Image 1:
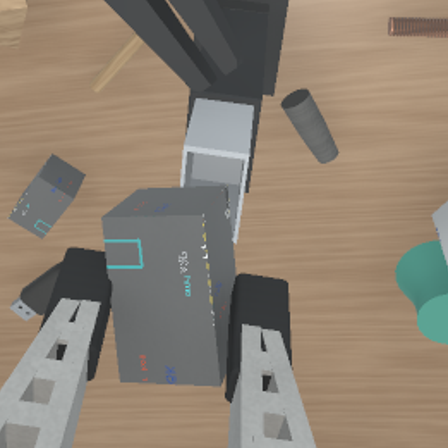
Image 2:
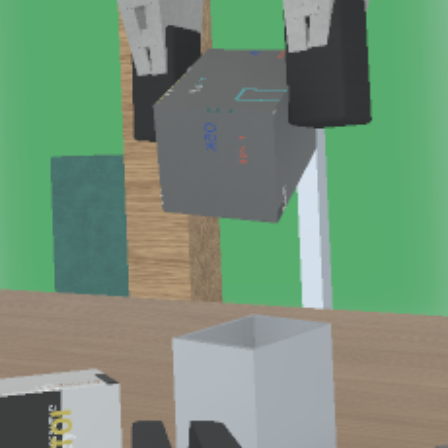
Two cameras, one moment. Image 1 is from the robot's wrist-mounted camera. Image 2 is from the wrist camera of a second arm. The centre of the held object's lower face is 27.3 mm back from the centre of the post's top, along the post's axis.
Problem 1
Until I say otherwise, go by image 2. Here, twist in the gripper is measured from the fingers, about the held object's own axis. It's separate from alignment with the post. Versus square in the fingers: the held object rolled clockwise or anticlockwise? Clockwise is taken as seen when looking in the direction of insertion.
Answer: Anticlockwise
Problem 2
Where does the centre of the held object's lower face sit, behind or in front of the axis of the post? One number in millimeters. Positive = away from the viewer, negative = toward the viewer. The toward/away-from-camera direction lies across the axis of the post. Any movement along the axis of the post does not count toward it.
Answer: -4.7
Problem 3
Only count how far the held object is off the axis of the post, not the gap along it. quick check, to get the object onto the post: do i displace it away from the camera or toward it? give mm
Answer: away from the camera, 4.7 mm
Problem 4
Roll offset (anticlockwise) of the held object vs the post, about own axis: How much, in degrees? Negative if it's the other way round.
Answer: 15
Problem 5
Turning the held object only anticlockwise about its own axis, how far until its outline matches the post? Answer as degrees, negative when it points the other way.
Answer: -15
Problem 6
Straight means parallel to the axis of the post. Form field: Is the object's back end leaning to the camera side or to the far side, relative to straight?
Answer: The back end leans 22° to the camera side.
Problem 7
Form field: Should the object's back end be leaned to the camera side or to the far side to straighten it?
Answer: The back end should be leaned 22° to the far side.
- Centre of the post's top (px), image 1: (211, 196)
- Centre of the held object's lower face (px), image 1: (190, 259)
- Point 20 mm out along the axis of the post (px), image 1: (201, 252)
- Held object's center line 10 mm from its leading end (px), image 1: (175, 279)
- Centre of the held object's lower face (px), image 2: (243, 179)
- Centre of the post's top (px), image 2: (253, 330)
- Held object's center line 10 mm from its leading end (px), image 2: (240, 126)
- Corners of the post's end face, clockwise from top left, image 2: (172, 338), (253, 314), (330, 323), (253, 350)
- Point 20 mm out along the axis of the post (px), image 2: (248, 218)
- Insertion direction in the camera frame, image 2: [0.03, 1.00, -0.03]
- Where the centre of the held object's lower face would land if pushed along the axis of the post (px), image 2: (249, 336)
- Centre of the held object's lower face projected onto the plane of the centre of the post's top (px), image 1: (205, 180)
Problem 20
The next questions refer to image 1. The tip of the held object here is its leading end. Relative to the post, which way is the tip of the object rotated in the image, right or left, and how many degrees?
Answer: Right, 11 degrees
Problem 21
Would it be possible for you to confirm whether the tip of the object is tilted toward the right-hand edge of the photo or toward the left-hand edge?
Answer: It is tilted toward the right-hand edge.
